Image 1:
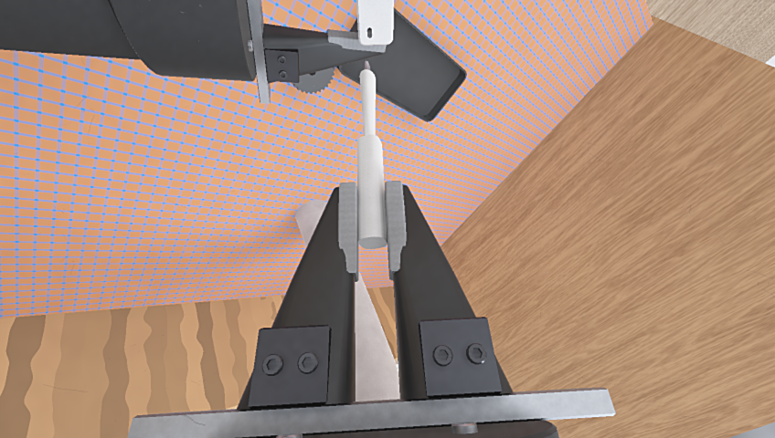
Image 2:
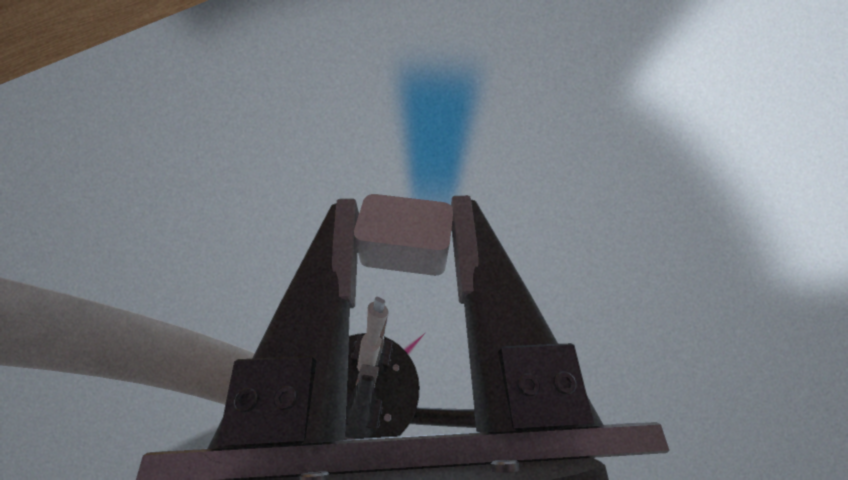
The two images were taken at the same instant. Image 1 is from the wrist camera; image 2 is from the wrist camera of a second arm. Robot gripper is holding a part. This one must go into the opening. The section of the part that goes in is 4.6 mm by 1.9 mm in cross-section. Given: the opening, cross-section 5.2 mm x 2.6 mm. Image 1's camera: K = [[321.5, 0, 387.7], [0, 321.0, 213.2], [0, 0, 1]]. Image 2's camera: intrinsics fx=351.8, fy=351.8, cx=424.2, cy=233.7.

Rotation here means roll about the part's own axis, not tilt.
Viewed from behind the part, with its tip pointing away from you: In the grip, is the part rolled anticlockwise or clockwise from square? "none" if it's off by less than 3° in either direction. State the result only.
Anticlockwise
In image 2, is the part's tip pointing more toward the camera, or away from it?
Toward
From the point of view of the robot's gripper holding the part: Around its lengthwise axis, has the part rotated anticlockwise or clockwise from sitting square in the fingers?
Anticlockwise
